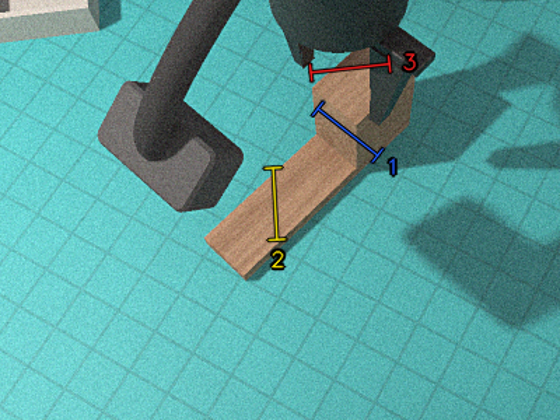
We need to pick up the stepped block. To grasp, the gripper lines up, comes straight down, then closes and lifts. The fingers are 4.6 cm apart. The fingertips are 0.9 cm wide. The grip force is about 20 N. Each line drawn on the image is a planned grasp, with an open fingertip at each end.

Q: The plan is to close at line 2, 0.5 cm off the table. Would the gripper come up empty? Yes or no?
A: Yes
